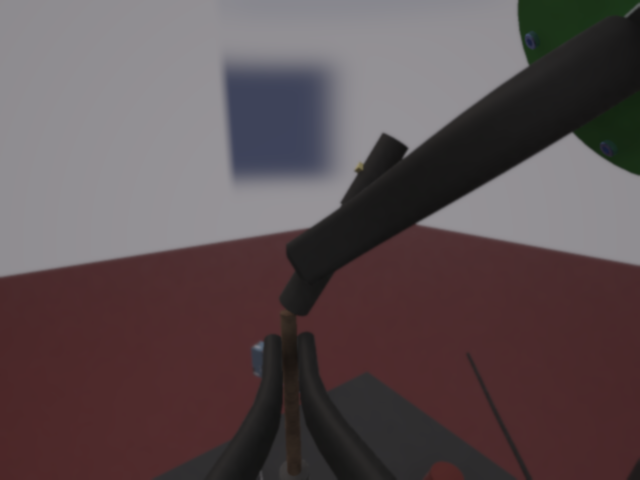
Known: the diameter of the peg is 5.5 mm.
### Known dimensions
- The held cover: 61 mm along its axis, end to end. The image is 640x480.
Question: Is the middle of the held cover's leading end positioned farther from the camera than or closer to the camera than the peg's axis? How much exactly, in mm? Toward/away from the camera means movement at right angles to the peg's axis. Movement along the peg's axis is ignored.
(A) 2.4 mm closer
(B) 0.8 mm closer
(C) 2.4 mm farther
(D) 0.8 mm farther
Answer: A

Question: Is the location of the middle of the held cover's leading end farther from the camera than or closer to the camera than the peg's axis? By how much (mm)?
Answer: closer, 2.4 mm

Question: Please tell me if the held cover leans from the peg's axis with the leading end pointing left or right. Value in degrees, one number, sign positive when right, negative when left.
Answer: -30.8

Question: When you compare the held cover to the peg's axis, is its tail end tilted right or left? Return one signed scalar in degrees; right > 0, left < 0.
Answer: 30.8

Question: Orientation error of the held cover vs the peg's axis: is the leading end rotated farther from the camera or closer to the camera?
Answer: farther

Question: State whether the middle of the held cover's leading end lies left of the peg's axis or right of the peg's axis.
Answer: right

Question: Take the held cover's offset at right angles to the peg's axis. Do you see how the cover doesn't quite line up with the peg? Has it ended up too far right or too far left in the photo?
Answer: It's ended up too far right.
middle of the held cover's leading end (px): (293, 305)
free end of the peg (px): (288, 312)
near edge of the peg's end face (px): (288, 315)
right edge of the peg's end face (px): (296, 311)
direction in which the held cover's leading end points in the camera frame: [-0.51, 0.83, 0.23]
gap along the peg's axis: 3.3 mm
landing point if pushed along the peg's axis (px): (293, 315)
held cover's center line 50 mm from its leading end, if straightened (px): (287, 149)
